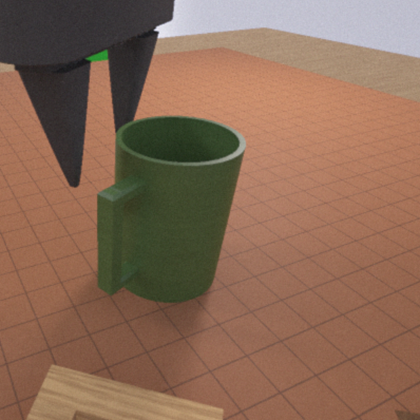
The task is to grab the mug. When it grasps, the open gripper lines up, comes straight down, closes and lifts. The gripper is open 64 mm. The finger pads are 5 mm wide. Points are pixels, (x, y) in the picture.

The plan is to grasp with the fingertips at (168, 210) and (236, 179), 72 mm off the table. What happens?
A finger hits the mug on the way in.
